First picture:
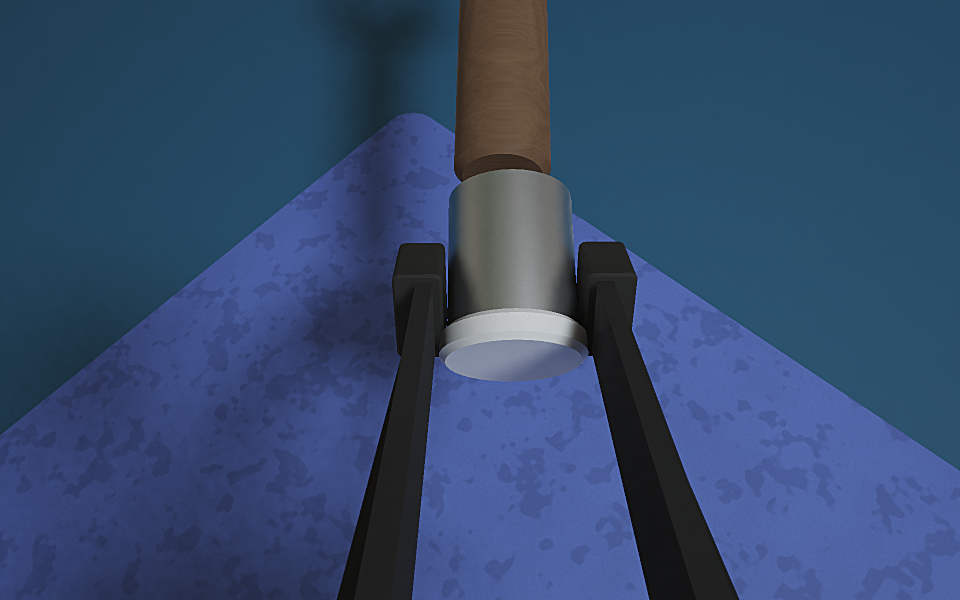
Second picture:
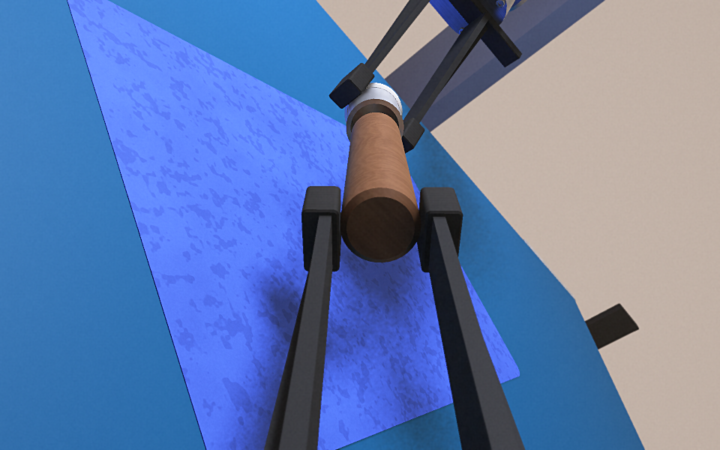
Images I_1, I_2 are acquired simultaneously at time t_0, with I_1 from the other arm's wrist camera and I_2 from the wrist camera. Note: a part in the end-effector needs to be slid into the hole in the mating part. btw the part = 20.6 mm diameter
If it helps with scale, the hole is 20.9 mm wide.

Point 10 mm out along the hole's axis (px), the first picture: [508, 161]
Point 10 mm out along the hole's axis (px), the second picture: [375, 133]
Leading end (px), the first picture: [502, 176]
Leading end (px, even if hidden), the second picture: [375, 135]
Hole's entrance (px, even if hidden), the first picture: [509, 202]
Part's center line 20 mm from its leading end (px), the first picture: [502, 98]
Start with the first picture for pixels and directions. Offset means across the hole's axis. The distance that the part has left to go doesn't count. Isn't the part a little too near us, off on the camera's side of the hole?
No
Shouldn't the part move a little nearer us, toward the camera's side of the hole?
Yes
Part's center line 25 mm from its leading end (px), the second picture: [376, 151]
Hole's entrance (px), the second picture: [374, 128]
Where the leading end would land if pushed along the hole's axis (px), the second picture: [375, 132]
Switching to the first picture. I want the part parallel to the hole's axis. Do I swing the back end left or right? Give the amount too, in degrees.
1.2° left
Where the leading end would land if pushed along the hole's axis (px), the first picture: [502, 205]
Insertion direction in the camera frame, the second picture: [0.00, -0.40, 0.92]
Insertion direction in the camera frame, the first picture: [0.00, 0.92, -0.38]
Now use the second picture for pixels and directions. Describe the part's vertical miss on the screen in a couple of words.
Too far down
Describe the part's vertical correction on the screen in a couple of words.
Move it up
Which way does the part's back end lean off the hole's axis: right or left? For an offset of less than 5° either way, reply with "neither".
neither
